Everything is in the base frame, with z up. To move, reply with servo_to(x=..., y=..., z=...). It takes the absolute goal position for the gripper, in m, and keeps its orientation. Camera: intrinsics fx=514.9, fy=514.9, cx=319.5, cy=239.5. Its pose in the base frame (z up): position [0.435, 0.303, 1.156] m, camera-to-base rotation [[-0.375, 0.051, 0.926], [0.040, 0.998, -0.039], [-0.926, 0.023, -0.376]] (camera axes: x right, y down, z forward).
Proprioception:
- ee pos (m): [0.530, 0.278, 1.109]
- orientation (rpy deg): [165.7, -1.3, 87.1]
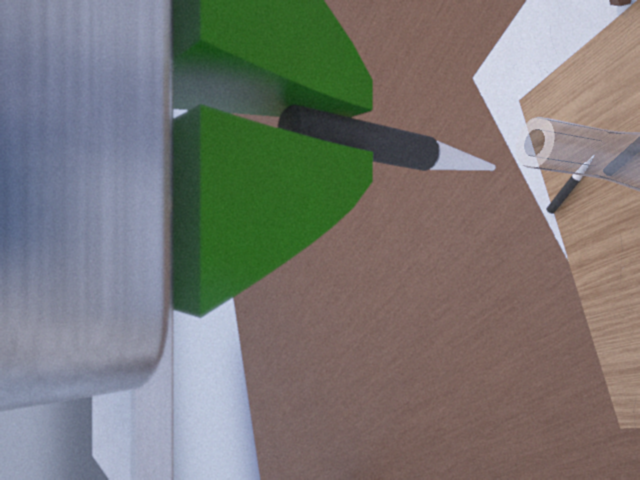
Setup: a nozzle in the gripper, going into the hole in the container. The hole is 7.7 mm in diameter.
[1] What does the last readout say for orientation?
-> [165.7, -1.3, 87.1]
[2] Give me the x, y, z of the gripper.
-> [0.530, 0.278, 1.109]
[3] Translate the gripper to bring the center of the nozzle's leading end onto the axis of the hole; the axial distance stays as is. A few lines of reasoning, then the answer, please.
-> Now at [0.530, 0.278, 1.109]
Move by [0.004, -0.010, -0.001]
x: 0.530 + 0.004 = 0.534
y: 0.278 - 0.010 = 0.268
z: 1.109 - 0.001 = 1.108
Answer: servo_to(x=0.534, y=0.268, z=1.108)
